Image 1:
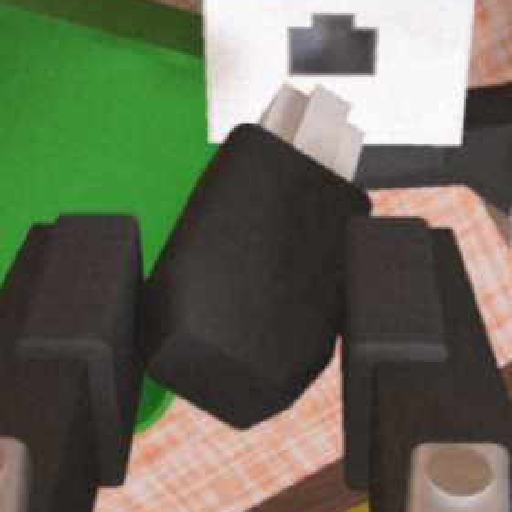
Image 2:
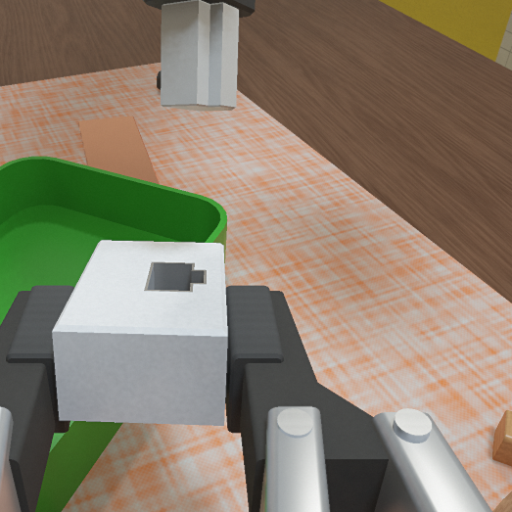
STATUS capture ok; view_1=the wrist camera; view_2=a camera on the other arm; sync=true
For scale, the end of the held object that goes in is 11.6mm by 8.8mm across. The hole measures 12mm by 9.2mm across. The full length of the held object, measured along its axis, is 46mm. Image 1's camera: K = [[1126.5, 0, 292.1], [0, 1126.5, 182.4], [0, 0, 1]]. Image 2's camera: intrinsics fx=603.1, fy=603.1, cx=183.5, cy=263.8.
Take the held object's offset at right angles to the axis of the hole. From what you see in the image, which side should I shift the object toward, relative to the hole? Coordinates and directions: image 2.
The left
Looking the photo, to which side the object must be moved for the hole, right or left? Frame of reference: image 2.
Left
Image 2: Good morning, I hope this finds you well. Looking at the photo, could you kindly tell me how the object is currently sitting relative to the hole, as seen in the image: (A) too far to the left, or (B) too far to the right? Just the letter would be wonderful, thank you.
B
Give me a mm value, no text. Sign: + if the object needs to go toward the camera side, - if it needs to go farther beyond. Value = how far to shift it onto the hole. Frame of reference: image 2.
3
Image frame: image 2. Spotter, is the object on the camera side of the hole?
No
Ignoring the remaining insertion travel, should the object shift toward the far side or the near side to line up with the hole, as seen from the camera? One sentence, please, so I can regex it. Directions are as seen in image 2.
It should shift toward the near side.
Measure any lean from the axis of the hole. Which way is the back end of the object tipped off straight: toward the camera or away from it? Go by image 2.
The back end is tipped away from the camera.
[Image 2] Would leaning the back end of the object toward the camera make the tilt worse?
No
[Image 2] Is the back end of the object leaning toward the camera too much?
No
